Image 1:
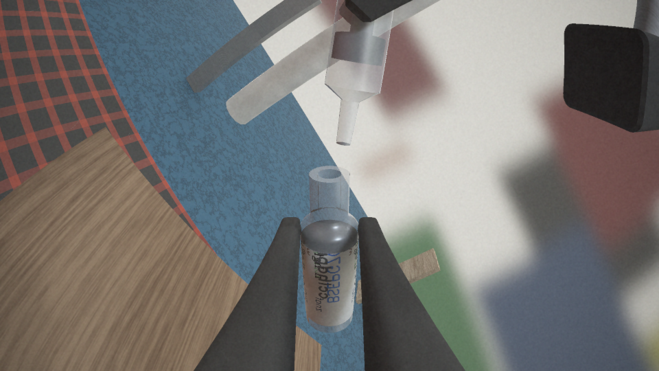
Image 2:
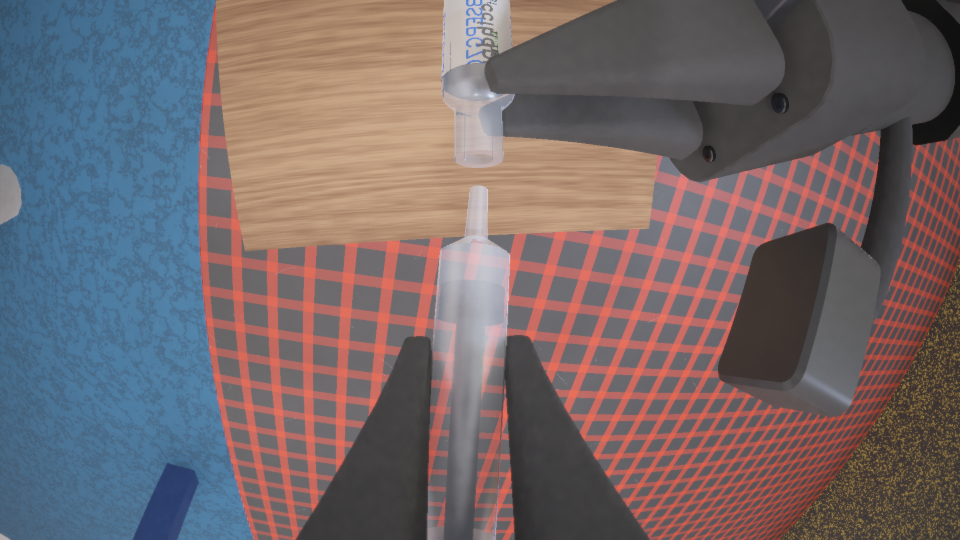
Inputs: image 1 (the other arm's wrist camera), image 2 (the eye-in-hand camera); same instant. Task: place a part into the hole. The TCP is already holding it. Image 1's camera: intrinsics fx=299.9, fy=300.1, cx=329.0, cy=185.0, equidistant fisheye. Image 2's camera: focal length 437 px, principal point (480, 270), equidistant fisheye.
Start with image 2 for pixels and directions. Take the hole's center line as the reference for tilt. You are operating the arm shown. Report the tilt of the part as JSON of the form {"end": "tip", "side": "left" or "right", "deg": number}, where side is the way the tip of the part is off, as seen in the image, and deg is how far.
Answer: {"end": "tip", "side": "right", "deg": 3.9}
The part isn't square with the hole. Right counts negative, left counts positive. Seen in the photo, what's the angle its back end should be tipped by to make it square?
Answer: -3.9°
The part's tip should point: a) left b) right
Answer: a
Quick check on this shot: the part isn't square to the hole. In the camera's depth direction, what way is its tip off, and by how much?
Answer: Away from the camera, 8.6°
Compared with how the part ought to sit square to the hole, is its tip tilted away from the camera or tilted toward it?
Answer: Away from the camera
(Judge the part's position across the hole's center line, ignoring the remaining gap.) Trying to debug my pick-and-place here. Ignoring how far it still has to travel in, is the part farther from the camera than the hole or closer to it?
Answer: Closer
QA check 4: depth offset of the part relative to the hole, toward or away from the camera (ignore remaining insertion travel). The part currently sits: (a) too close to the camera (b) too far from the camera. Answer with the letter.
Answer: a
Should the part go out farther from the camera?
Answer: Yes
